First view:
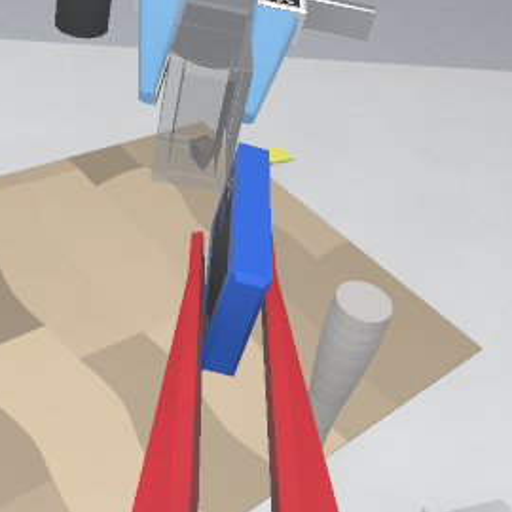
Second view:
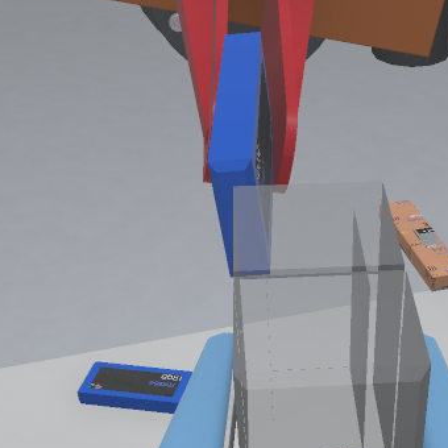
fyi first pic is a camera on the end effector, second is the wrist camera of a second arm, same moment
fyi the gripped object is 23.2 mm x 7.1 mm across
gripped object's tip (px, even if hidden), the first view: (239, 186)
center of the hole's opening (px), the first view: (199, 128)
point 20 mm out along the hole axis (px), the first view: (197, 172)
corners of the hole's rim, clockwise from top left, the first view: (184, 74), (234, 83), (213, 179), (166, 171)
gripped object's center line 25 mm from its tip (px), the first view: (236, 247)
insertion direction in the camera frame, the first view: [0.00, -0.55, 0.84]
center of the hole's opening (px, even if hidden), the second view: (309, 292)
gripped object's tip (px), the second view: (240, 225)
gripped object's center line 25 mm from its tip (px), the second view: (246, 148)
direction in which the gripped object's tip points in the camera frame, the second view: [0.02, 0.69, -0.72]
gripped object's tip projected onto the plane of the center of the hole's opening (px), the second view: (240, 300)
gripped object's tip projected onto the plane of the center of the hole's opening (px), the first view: (238, 138)
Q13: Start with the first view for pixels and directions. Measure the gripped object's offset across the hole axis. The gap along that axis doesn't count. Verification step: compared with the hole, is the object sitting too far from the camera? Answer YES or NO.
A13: YES
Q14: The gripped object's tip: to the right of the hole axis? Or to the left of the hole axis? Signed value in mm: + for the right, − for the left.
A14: +10
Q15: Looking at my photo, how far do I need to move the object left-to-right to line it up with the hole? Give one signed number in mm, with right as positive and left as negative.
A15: -10 mm
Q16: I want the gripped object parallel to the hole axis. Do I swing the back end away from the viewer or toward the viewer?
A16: away
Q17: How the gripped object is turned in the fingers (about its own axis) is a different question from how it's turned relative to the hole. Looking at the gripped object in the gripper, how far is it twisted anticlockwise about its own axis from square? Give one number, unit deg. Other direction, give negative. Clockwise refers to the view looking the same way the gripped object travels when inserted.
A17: -16.8
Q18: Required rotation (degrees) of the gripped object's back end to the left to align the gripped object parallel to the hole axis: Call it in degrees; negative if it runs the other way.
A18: -2.3
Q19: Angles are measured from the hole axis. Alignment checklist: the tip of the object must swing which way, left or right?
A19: left
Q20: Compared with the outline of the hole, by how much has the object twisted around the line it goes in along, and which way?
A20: Clockwise, 5.1°.
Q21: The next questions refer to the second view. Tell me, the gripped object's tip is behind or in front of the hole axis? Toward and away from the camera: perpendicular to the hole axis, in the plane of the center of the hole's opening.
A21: behind
